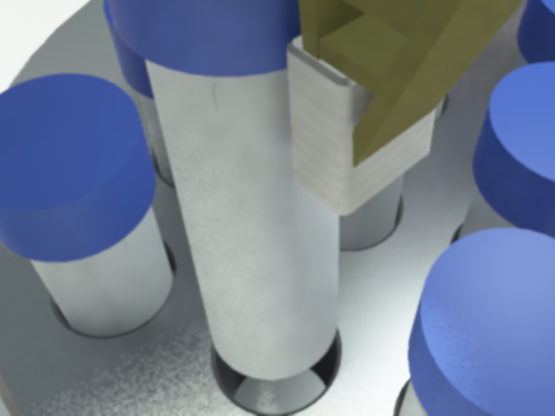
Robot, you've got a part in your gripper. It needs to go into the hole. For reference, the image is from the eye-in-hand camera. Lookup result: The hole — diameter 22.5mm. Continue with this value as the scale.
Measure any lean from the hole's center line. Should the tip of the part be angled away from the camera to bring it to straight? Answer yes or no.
yes

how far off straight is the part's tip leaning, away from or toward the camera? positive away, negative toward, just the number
-6°

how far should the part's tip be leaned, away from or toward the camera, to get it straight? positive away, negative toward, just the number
+6°
